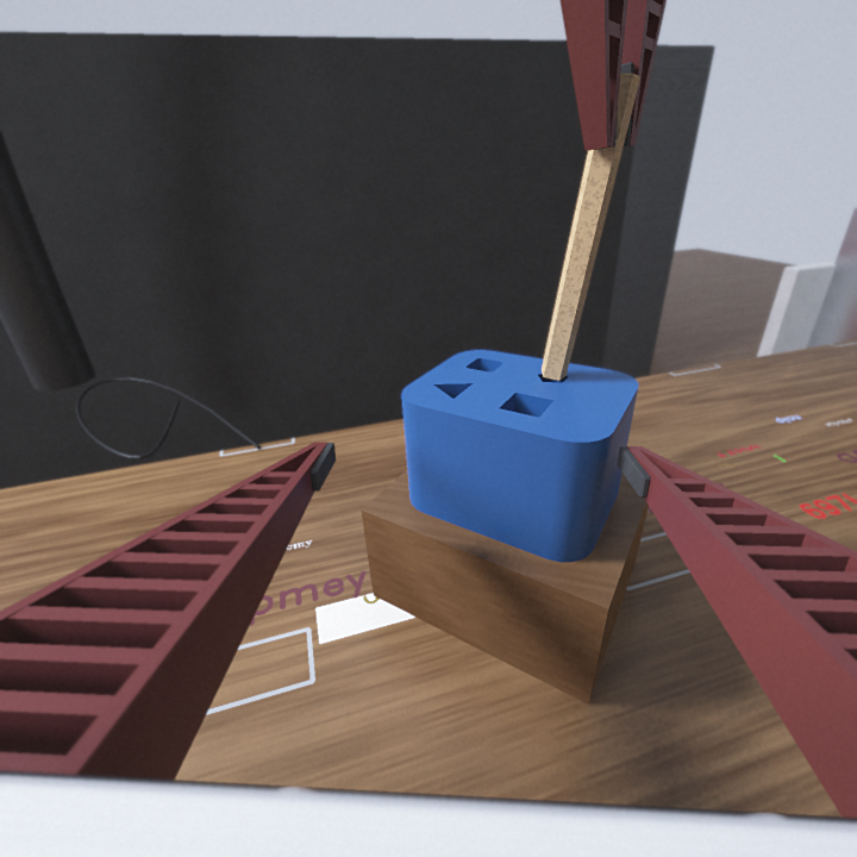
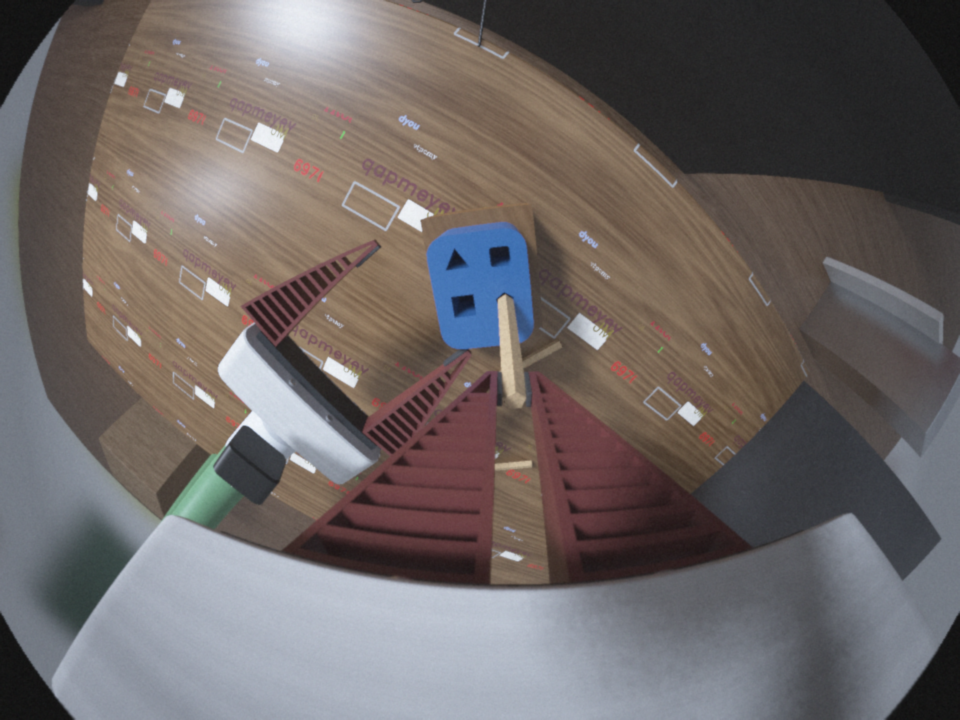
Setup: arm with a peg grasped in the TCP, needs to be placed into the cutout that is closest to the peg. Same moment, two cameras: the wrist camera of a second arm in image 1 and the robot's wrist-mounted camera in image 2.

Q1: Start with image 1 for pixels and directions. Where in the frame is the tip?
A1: (552, 375)
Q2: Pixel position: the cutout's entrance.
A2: (552, 377)
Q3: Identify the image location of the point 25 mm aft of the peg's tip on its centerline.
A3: (569, 302)
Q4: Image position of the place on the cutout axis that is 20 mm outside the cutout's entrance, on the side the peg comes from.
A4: (558, 318)
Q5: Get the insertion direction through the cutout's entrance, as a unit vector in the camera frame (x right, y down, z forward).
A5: [0.04, 0.87, 0.49]
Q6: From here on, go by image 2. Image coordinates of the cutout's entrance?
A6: (505, 301)
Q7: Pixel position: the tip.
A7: (505, 301)
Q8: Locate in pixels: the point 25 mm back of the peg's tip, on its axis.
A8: (507, 323)
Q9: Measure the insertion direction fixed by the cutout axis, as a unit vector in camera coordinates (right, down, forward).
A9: [0.04, -0.47, 0.88]
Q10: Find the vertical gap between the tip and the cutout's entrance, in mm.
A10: 0.6
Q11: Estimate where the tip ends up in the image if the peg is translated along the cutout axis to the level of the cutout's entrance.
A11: (505, 301)
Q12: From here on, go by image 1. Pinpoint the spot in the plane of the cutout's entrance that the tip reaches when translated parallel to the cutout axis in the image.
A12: (552, 377)
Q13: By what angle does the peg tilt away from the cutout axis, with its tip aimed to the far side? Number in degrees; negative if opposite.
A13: +2
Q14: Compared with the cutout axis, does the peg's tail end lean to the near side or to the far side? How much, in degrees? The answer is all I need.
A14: 2 degrees to the near side
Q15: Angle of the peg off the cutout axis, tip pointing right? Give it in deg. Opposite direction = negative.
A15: -7
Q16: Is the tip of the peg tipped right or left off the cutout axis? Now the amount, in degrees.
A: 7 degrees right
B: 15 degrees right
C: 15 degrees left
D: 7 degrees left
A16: D
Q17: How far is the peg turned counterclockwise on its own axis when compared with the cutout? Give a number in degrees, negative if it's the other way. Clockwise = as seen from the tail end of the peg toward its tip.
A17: -7
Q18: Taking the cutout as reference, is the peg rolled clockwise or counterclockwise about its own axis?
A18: Clockwise
